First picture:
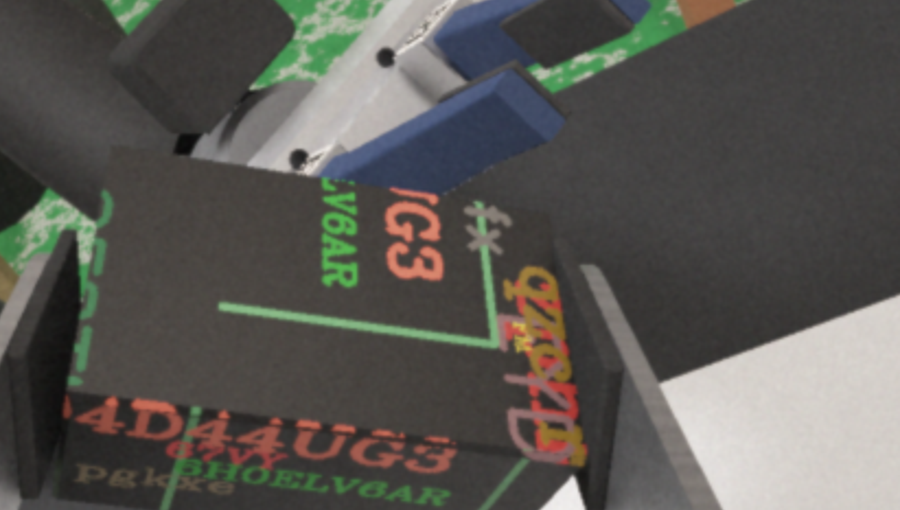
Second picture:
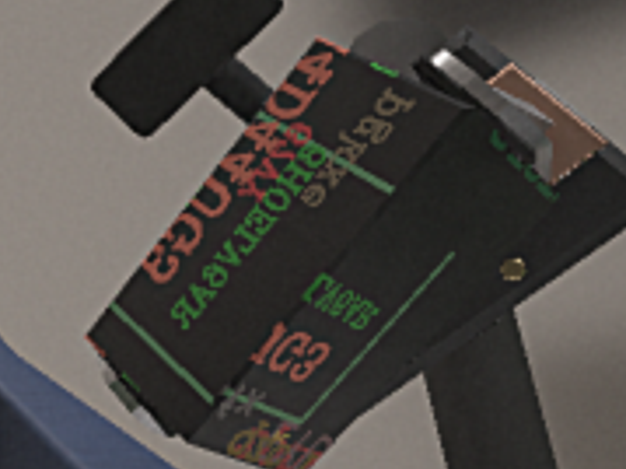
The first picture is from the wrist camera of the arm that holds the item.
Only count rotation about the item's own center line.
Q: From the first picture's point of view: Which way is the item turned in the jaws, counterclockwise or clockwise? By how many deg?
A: Clockwise, 12 degrees

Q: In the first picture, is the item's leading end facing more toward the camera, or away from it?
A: Away

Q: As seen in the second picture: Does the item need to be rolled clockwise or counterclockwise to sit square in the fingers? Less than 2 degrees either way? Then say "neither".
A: Clockwise

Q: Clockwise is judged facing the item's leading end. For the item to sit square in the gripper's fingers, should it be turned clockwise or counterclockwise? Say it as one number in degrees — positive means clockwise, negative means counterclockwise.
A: 12
